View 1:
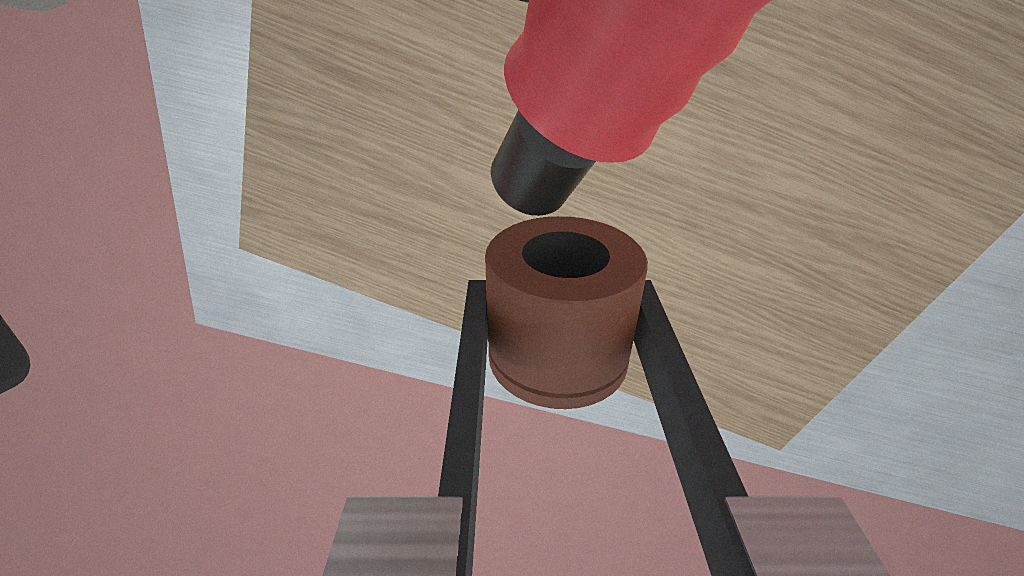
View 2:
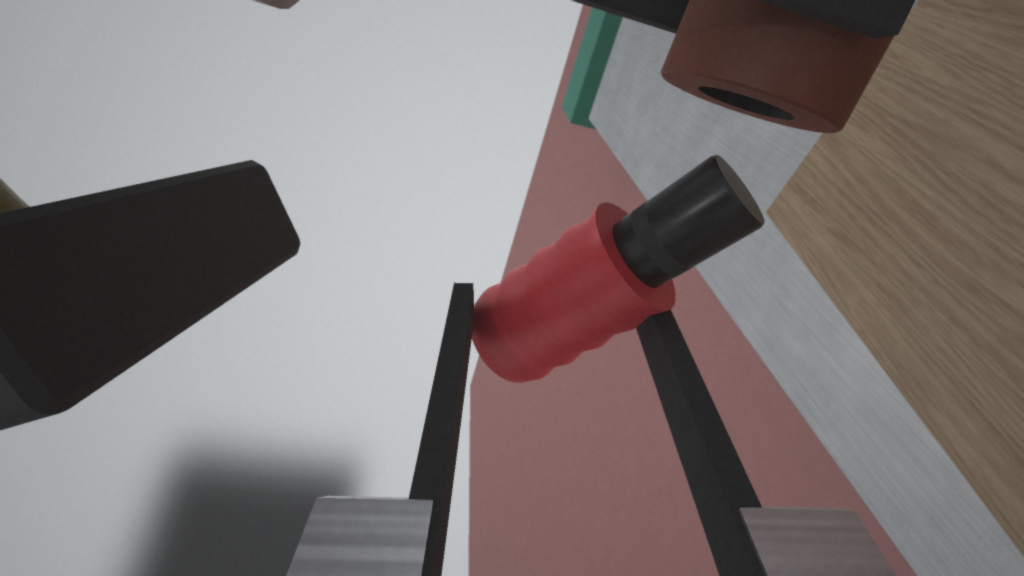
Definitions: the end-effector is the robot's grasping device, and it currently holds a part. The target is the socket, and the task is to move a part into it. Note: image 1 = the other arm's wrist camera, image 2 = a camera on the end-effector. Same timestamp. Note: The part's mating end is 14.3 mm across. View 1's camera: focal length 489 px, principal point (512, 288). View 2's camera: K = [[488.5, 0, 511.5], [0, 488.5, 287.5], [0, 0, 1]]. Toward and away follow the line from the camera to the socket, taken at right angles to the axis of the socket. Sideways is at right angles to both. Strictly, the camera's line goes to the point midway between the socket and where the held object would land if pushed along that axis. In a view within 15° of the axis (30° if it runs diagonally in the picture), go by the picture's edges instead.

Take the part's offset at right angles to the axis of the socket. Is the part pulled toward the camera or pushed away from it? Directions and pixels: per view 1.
pushed
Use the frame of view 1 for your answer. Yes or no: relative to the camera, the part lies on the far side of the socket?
Yes
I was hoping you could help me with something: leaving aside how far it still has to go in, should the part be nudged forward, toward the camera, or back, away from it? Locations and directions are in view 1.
forward
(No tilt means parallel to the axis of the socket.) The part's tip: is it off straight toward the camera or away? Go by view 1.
Away, by 26°.
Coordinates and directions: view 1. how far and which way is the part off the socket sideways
7.4 mm left
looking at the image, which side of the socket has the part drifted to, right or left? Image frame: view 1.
left
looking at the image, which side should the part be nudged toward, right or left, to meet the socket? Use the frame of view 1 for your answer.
right
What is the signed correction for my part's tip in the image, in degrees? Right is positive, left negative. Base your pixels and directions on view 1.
22°
